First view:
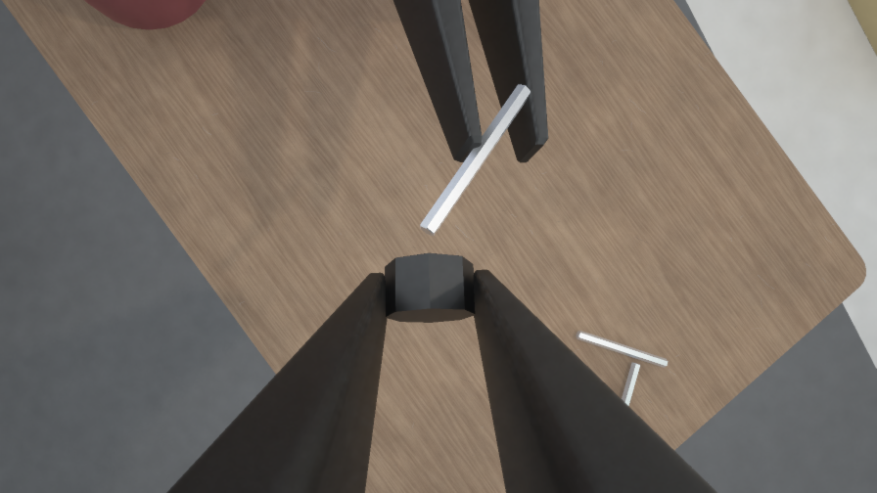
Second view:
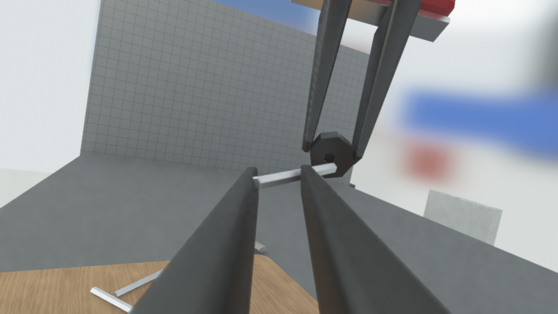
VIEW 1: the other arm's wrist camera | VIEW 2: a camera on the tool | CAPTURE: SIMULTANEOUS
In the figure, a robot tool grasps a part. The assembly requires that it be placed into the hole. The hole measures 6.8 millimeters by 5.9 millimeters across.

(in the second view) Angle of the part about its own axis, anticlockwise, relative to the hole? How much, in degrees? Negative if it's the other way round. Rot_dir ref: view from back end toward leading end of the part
1

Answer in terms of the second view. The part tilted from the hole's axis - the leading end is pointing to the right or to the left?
Right

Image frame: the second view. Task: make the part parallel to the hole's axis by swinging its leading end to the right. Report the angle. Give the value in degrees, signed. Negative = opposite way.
-30

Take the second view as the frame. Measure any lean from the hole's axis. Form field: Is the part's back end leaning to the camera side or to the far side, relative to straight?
The back end leans 18° to the camera side.

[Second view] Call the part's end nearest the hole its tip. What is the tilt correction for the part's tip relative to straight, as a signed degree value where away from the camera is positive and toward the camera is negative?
-18°

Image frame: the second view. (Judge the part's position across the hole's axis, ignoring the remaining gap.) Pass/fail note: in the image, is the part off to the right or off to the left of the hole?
Off to the right

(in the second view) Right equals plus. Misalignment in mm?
0.8 mm
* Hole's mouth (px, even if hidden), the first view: (432, 265)
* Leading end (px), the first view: (426, 231)
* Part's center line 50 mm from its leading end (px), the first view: (504, 118)
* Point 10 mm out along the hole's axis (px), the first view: (431, 235)
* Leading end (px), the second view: (332, 167)
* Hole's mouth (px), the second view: (329, 158)
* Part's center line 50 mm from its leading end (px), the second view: (277, 179)
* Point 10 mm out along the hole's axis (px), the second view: (330, 163)
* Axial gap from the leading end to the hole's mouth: 12.0 mm
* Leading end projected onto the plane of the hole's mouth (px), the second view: (331, 161)
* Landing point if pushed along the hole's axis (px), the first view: (427, 266)
